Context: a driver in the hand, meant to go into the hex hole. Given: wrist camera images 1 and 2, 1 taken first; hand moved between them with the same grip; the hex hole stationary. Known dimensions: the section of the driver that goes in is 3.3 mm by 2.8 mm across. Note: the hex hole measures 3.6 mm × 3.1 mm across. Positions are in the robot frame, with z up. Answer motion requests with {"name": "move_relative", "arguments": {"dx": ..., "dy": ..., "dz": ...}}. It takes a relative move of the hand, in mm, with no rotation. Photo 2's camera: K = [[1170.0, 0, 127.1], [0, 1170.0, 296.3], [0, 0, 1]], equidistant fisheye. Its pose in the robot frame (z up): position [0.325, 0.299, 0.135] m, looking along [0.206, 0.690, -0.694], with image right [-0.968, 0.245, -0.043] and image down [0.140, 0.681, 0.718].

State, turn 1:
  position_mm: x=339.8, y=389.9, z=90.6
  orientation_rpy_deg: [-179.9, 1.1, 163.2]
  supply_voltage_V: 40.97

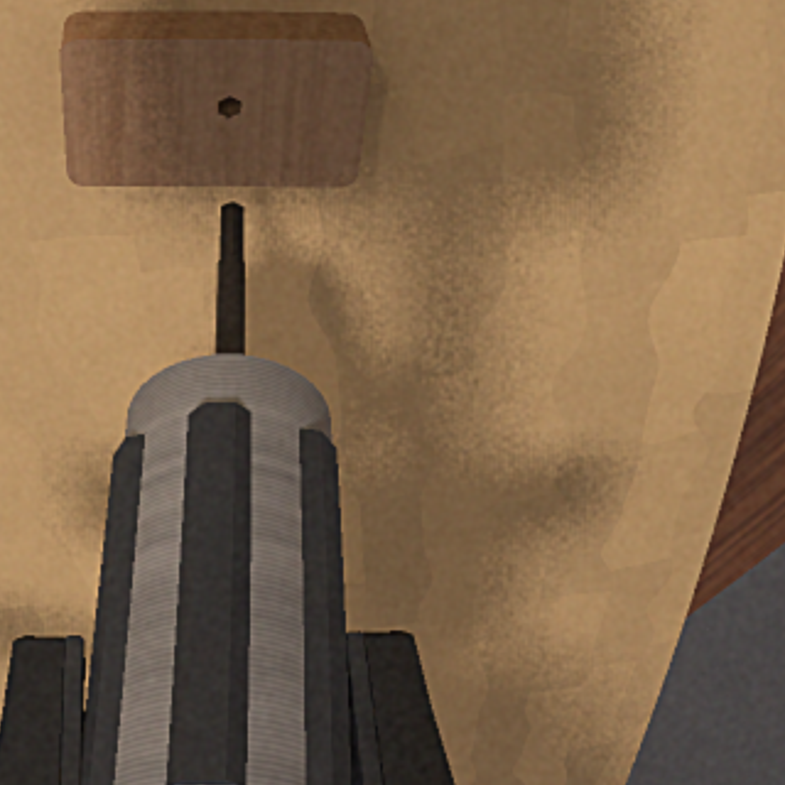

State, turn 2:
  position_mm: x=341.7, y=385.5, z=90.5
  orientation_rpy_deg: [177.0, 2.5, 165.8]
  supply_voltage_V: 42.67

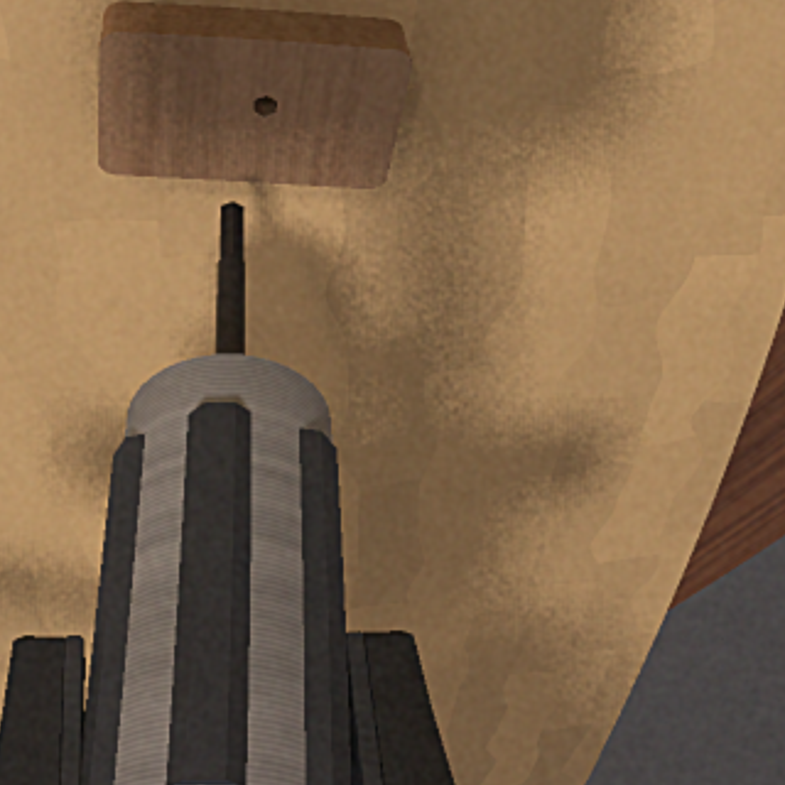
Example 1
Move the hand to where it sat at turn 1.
{"name": "move_relative", "arguments": {"dx": -1.9, "dy": 4.4, "dz": 0.1}}
